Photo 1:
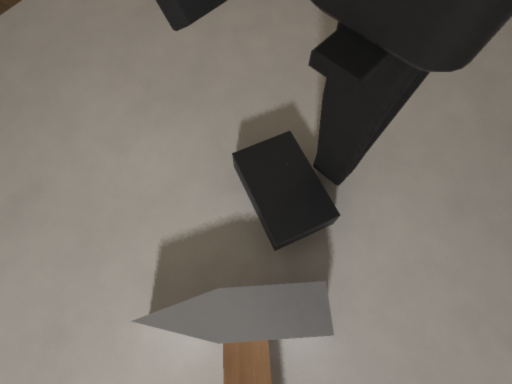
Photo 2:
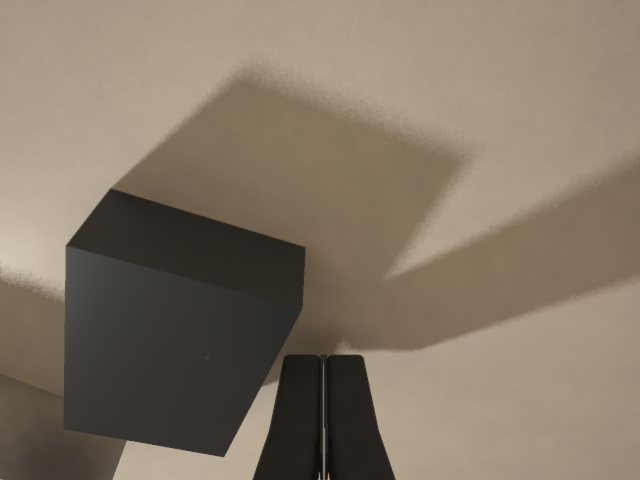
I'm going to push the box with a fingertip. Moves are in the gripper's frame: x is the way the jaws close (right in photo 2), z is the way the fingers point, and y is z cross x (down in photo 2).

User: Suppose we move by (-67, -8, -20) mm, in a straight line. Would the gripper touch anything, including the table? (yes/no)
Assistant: yes
